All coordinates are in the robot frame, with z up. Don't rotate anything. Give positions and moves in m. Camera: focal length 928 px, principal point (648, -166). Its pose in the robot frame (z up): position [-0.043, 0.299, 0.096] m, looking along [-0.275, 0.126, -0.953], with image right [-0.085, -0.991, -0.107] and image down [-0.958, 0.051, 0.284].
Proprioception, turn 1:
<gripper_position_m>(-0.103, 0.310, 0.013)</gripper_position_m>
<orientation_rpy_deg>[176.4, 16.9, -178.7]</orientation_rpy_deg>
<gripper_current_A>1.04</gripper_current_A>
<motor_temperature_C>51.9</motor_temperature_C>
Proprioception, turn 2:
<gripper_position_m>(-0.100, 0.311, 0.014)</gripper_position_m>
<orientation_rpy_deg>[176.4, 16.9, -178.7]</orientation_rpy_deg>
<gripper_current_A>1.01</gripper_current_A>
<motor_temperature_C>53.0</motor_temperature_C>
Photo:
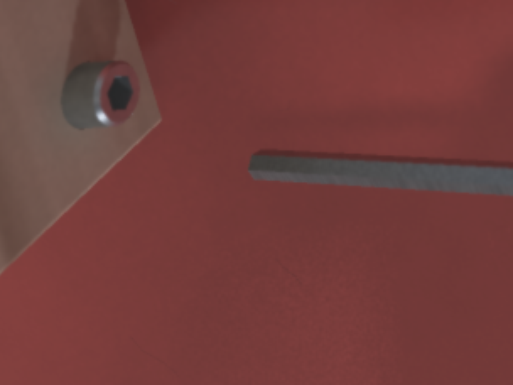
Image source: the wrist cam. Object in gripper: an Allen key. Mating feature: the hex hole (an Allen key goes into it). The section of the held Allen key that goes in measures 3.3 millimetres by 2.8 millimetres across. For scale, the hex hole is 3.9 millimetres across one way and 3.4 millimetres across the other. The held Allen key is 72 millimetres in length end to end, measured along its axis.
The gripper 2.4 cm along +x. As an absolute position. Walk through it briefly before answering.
Now at (-0.100, 0.311, 0.014)
Move by (0.024, 0.000, 0.000)
x: -0.100 + 0.024 = -0.076
y: 0.311 + 0.000 = 0.311
z: 0.014 + 0.000 = 0.014
So: (-0.076, 0.311, 0.014)

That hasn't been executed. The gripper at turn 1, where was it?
(-0.103, 0.310, 0.013)

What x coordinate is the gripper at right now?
-0.100

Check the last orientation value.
[176.4, 16.9, -178.7]
